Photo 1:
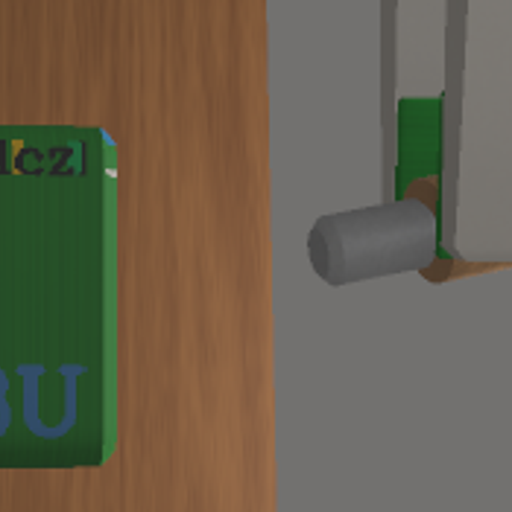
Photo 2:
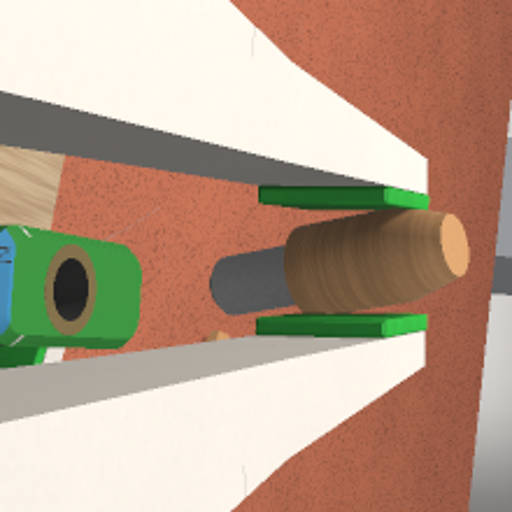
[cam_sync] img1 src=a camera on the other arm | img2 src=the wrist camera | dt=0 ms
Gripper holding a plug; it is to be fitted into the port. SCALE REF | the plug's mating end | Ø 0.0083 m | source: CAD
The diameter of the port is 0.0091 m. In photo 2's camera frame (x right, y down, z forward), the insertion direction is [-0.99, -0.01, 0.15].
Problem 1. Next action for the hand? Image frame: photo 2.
Swing the plug's back end 10° down in the image and 11° away from the camera, pivoting on its tip. Shift the plug 0.6 mm down in the image and 2.4 mm away from the camera. Then push it straight in.
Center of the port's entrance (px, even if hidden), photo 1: (110, 273)
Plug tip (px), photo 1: (318, 253)
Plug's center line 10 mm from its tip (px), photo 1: (396, 237)
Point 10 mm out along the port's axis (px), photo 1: (198, 273)
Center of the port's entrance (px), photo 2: (71, 289)
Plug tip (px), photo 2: (222, 287)
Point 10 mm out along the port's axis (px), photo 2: (136, 290)
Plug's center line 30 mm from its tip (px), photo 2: (416, 252)
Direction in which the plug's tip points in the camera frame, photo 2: [-0.93, 0.17, 0.31]
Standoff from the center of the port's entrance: 24.0 mm
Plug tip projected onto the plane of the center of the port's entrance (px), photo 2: (61, 285)
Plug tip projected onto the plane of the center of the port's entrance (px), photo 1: (109, 252)
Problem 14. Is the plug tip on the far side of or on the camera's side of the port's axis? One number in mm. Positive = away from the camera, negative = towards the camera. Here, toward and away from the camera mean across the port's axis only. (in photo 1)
0.6
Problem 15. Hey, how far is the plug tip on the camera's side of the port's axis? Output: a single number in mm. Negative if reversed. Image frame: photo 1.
-0.6
